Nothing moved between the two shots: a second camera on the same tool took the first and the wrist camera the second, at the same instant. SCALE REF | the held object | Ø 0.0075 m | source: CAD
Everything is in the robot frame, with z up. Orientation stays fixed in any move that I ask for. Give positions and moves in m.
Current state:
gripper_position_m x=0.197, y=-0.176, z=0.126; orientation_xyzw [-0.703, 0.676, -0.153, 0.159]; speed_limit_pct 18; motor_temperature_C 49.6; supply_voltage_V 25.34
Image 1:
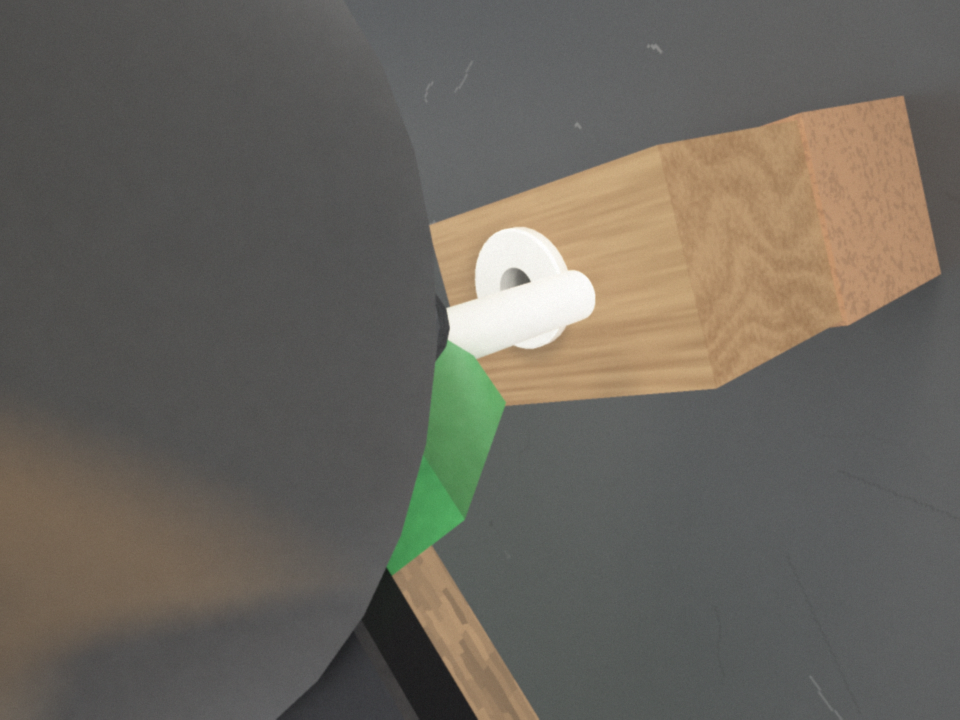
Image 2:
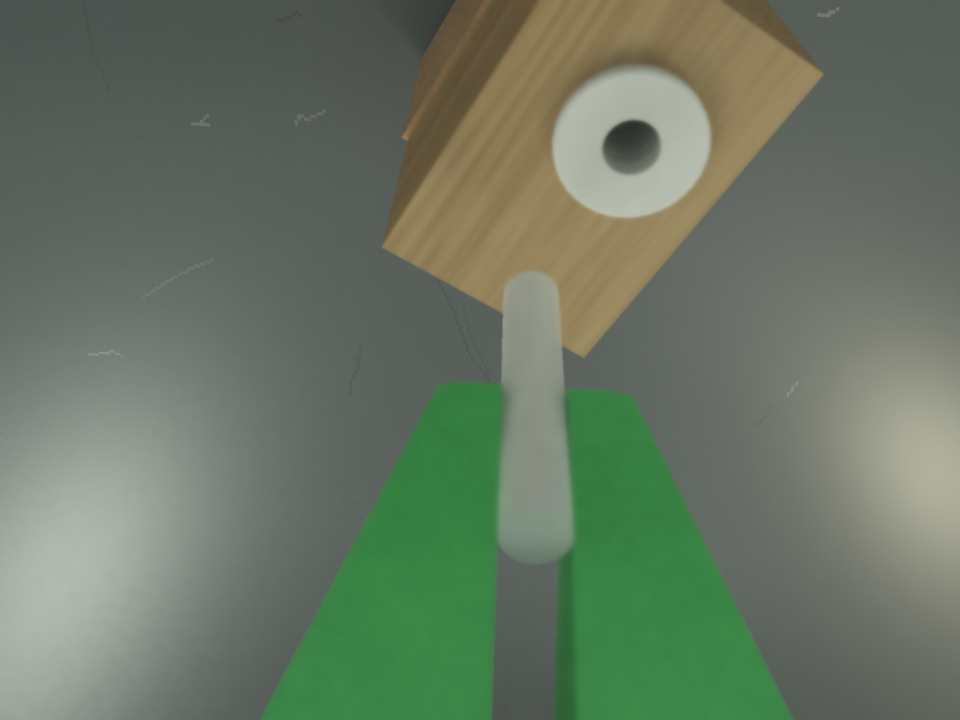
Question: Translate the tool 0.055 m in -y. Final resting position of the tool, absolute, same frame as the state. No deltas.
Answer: x=0.197, y=-0.231, z=0.126
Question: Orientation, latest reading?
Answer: [-0.703, 0.676, -0.153, 0.159]
